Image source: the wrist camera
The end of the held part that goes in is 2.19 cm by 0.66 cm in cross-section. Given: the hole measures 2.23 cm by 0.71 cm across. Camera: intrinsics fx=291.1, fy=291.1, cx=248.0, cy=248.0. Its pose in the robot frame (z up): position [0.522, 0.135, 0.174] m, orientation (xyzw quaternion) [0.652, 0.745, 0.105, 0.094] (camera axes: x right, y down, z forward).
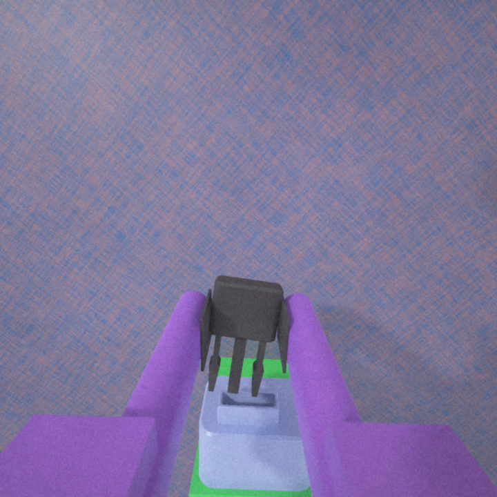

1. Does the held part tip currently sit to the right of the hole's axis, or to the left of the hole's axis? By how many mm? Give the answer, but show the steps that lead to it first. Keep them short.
Tip at x=233, y=388, hole at x=248, y=399
Gap along the axis ≈ 4.8 mm
Pushed straight in, it lands at x=232, y=398
Its miss has a component of 16.0 px to the left
Scale that way ≈ 2.42 px/mm
Offset = 16.0 / 2.42 = 6.6 mm
Answer: 6.6 mm left
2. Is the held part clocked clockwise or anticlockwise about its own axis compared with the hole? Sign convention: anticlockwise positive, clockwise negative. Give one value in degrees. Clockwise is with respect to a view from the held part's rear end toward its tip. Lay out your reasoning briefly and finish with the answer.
Across its tip, its midline runs from x=209, y=385 to x=256, y=391
Matched to the hole, that would run from x=209, y=385 to x=256, y=391
So it's rolled about 0°
Answer: 0
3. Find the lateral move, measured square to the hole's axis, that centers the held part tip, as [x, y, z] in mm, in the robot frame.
[-0.5, 6.6, 0.2]
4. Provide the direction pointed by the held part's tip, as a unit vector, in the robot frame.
[1.00, -0.02, 0.07]
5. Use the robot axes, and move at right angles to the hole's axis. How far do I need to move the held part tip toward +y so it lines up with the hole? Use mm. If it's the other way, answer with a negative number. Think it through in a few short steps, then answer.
Move to the right ≈ 6.6 mm, along [-0.08, 1.00, 0.01]
Move away from the viewer ≈ -0.1 mm, along [0.00, 0.01, -1.00]
y: 6.6 × 1.0 + -0.1 × 0.01 = 6.6 mm
Answer: 6.6
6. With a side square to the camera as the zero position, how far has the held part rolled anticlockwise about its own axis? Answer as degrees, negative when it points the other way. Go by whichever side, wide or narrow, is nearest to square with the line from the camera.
3
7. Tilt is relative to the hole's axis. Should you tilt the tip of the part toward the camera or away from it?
away
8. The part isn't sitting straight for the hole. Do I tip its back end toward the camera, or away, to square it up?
Toward
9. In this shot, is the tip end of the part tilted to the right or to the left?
It's tilted to the left.
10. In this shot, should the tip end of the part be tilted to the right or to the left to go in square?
It should be tilted to the right.
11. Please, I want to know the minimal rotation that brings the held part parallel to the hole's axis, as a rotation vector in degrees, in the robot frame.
[0, 4, 6]
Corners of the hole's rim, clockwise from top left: x=222, y=391, x=274, y=393, x=276, y=407, x=220, y=404
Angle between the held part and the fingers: 95°
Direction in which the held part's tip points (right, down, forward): [-0.15, 0.97, 0.21]
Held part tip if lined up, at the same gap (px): x=249, y=389
